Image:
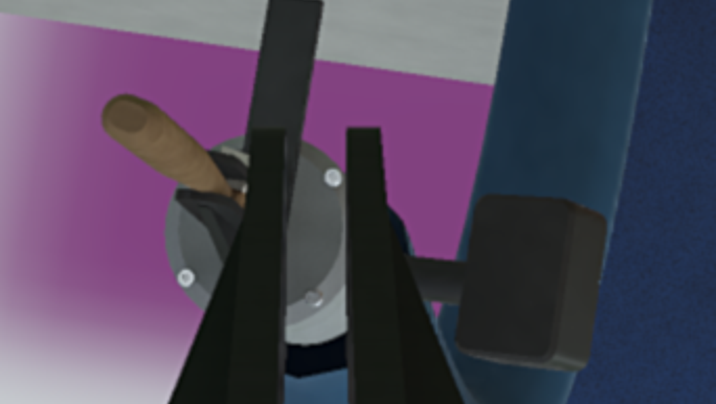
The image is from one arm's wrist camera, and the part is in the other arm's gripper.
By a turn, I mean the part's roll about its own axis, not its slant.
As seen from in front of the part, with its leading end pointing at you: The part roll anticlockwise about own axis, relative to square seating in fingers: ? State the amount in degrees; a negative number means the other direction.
-13
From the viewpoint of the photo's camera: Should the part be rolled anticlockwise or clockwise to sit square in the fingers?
Anticlockwise
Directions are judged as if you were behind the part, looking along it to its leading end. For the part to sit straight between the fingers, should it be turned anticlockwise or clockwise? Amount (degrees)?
13° clockwise
